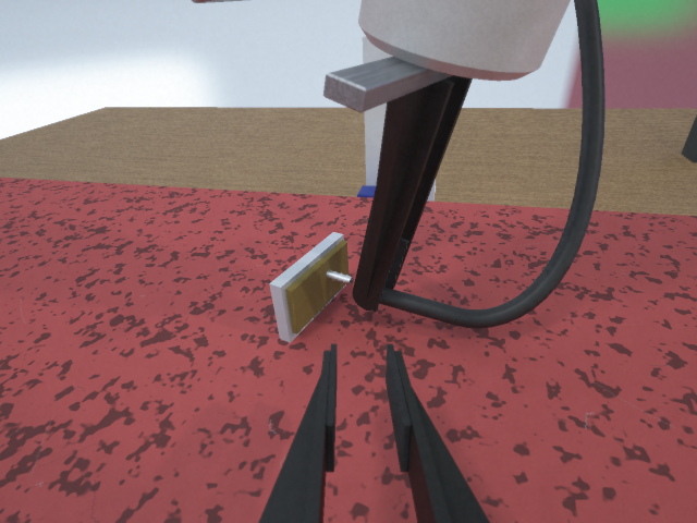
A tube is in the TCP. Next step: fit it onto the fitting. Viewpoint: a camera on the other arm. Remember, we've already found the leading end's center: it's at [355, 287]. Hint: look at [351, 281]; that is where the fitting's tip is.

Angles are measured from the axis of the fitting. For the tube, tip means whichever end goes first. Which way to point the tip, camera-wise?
Away from the camera.
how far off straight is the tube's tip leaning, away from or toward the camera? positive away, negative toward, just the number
-13°
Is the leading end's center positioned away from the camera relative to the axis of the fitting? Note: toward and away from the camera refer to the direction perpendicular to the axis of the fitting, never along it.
yes
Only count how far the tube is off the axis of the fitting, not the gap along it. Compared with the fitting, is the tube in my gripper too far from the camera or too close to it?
It's too far from the camera.
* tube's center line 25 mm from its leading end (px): [400, 300]
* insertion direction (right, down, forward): [-0.86, -0.24, 0.45]
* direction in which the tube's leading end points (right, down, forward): [-0.94, -0.25, 0.24]
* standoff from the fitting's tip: 2.1 mm
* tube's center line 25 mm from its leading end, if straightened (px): [397, 300]
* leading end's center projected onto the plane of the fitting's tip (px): [351, 286]
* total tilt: 13°
